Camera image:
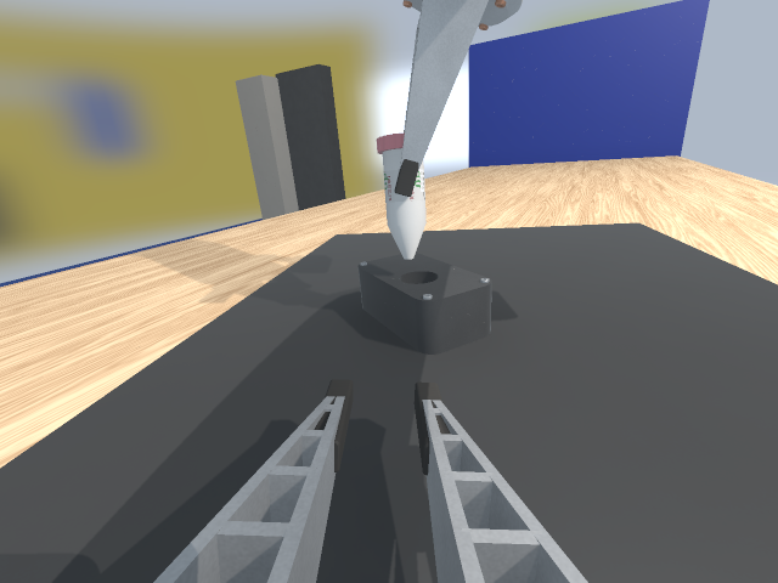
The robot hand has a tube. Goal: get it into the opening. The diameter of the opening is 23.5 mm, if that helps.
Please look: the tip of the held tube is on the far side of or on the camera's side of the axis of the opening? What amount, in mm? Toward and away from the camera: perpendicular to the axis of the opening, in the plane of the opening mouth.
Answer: Unclear from this view: somewhere between 5 mm to the camera's side and 6 mm to the far side. I'd look again from closer, or from another side.
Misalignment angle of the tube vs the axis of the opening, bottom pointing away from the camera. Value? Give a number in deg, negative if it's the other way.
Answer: -7
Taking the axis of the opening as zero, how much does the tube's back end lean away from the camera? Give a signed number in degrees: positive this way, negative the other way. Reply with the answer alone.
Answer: +7
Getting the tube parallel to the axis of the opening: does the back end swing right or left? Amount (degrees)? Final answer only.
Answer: 0°
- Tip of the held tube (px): [408, 258]
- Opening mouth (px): [418, 277]
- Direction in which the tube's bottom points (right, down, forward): [0.07, 0.97, 0.23]
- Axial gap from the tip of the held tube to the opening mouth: 12 mm
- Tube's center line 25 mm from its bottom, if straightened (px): [406, 216]
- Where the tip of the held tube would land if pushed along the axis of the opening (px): [409, 277]
